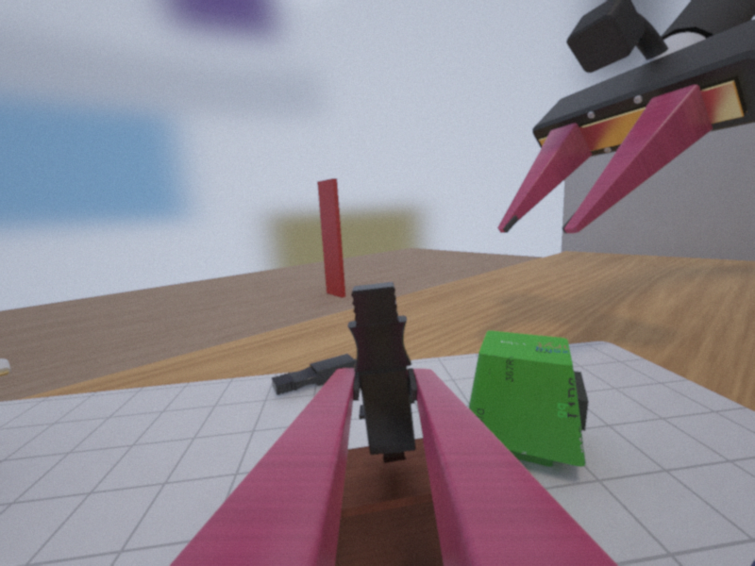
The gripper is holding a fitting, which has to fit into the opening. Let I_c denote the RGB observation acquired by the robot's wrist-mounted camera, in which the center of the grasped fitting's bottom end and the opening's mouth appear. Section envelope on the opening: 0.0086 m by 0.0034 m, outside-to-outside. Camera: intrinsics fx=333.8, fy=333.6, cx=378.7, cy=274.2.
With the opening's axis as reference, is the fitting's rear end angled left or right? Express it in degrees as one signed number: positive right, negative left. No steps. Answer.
-4

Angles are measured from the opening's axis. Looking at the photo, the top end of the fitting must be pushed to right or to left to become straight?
right

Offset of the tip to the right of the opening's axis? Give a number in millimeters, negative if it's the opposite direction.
-0.2

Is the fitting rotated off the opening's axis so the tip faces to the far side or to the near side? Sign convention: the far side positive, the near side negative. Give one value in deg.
+1

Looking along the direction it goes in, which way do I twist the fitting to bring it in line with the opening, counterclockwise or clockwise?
Twist it 9° counterclockwise.

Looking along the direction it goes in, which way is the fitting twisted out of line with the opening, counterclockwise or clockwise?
It's twisted 9° clockwise out of line.

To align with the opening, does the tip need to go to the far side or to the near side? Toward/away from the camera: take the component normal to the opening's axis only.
far side

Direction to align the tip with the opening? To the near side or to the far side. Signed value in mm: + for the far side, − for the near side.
+1.6
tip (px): (393, 454)
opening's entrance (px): (394, 458)
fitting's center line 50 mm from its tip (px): (378, 330)
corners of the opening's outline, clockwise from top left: (382, 456), (404, 453), (406, 459), (384, 462)
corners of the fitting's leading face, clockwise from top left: (383, 452), (403, 450), (404, 455), (383, 457)
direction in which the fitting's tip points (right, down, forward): [0.12, 0.97, 0.20]
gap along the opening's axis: 3.1 mm
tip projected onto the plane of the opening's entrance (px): (394, 461)
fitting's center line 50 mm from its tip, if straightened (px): (387, 329)
